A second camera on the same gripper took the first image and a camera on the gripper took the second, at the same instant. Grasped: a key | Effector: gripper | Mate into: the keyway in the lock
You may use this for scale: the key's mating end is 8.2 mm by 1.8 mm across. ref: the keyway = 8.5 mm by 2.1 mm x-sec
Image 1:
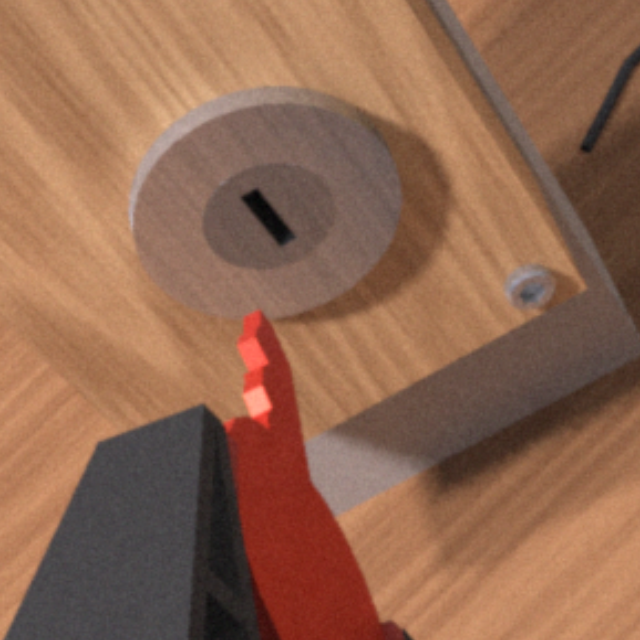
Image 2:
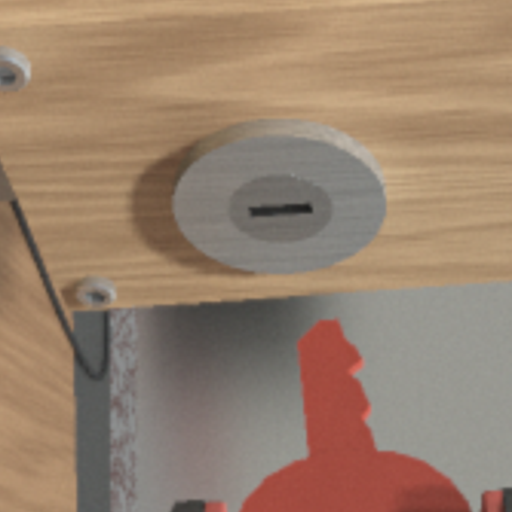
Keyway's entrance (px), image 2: (280, 209)
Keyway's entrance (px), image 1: (268, 217)
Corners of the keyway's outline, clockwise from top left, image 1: (239, 197), (256, 186), (297, 237), (280, 247)
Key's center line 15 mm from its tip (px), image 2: (340, 424)
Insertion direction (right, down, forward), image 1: [-0.20, -0.67, 0.71]
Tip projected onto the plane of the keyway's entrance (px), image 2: (323, 198)

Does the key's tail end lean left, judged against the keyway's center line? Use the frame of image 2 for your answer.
No

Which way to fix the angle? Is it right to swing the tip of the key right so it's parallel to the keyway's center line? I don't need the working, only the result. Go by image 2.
Yes
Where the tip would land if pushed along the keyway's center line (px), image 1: (224, 190)

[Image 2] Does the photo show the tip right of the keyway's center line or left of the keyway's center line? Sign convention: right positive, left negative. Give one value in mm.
5.8
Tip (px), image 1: (257, 321)
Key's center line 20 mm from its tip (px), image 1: (282, 470)

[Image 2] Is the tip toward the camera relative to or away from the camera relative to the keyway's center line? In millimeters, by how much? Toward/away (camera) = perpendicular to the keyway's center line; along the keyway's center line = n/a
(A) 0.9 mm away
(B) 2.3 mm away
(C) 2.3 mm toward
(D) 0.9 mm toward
C

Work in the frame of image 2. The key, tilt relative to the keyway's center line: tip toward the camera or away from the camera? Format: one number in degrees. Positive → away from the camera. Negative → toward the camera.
2

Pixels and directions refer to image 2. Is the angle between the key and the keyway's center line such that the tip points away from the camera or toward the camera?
Away
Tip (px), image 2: (328, 324)
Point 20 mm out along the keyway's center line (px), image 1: (303, 343)

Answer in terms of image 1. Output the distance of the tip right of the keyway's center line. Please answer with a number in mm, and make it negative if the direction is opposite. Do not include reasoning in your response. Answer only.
-3.7

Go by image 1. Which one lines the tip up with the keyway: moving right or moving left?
Right

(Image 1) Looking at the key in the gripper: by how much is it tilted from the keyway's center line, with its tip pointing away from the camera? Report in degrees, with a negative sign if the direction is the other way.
3
